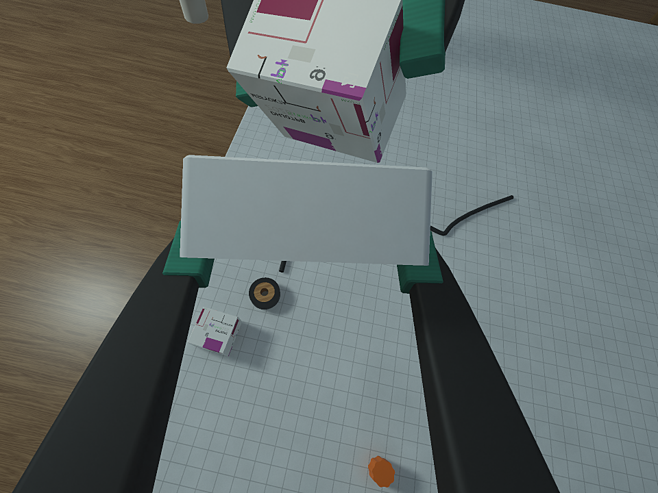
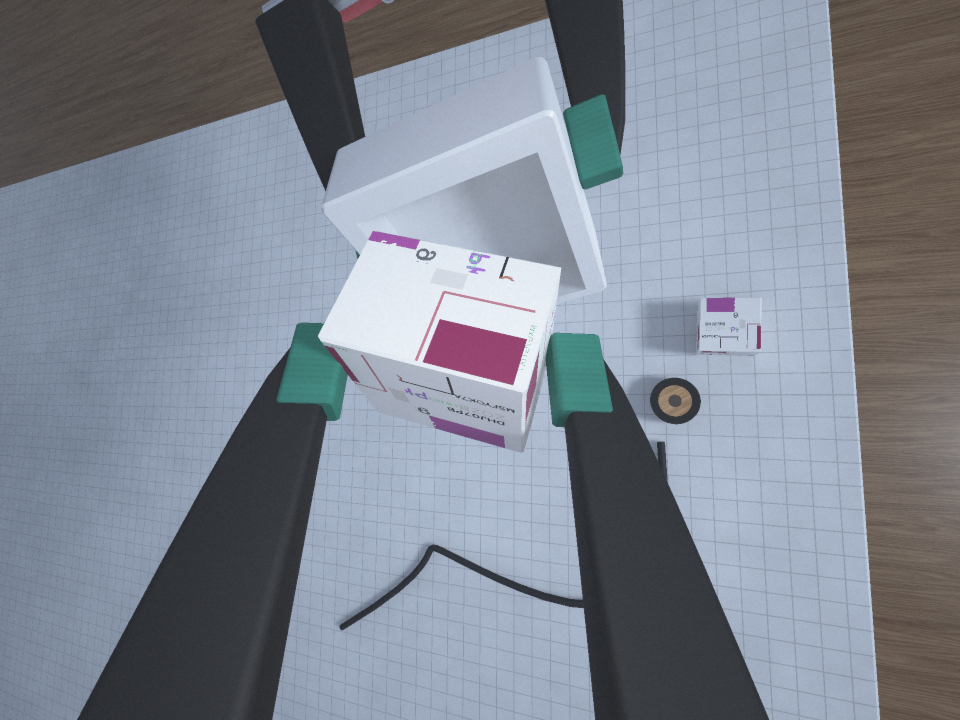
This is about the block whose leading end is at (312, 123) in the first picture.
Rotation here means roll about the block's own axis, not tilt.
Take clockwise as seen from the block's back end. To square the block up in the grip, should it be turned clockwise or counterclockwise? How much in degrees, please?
9° clockwise
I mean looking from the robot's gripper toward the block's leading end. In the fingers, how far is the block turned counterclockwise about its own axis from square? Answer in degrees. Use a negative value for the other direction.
9
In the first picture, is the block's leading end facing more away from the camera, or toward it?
toward
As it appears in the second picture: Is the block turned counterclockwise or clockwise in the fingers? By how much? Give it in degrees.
9° counterclockwise
